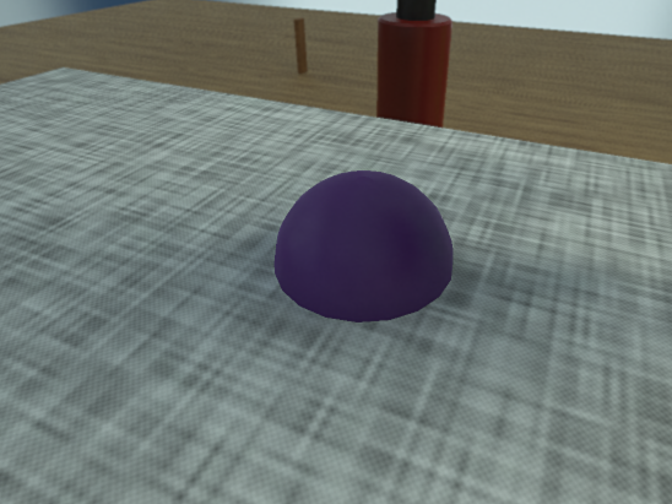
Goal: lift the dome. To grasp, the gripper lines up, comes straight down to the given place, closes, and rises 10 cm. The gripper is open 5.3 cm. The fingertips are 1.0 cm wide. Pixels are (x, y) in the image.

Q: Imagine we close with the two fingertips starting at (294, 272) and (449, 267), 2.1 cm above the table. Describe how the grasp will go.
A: A finger catches its edge, and pushes it aside.
